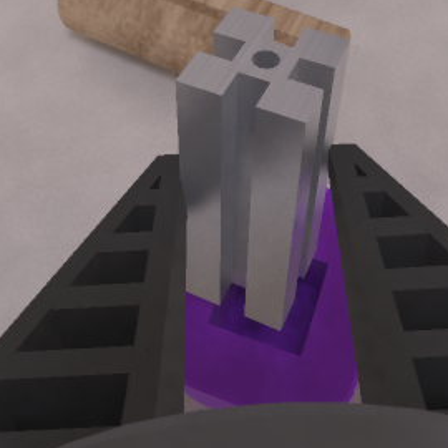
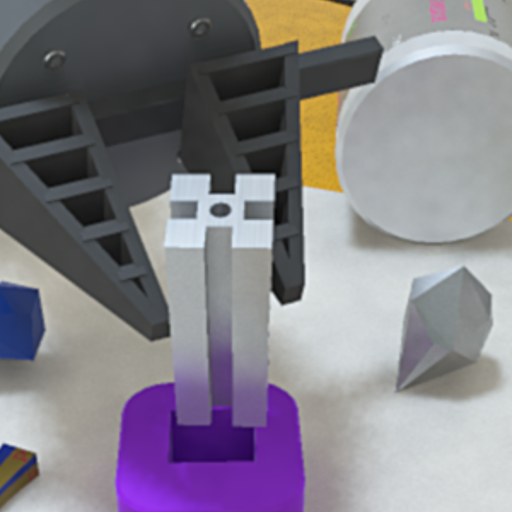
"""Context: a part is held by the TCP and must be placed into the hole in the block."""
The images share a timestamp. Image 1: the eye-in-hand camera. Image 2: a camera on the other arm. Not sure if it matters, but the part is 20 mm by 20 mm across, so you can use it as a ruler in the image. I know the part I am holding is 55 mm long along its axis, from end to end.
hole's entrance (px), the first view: (269, 292)
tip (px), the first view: (252, 269)
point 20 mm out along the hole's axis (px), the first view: (264, 261)
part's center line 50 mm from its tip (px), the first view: (264, 86)
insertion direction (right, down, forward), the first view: [0.08, 0.55, 0.83]
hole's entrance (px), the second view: (212, 435)
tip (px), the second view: (223, 391)
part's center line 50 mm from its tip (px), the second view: (220, 230)
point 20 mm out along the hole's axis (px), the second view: (210, 365)
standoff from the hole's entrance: 12.7 mm
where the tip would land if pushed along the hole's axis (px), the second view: (224, 434)
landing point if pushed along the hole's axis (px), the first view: (256, 289)

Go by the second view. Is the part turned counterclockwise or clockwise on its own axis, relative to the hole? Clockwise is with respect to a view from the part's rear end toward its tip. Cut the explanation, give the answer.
clockwise

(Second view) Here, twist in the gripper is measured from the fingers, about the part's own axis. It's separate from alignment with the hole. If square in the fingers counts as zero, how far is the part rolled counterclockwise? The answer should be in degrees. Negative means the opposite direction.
-26

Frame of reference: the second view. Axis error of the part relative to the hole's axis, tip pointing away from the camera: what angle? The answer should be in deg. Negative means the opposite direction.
16
